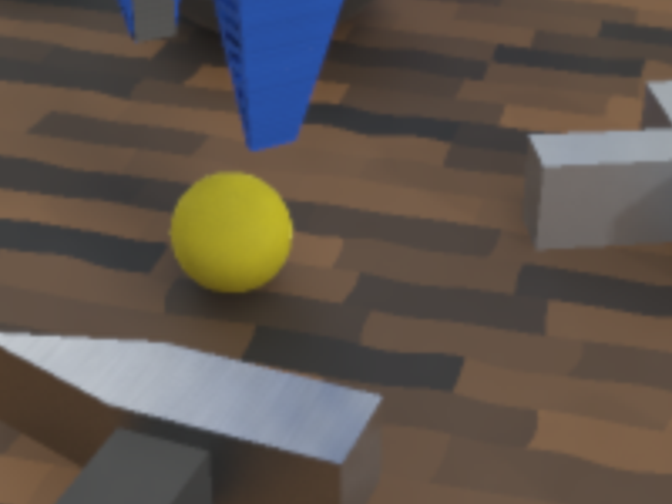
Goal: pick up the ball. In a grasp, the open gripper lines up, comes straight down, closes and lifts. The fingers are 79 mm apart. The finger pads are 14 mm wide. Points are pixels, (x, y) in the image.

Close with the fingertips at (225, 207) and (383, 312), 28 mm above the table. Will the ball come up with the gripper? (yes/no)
no
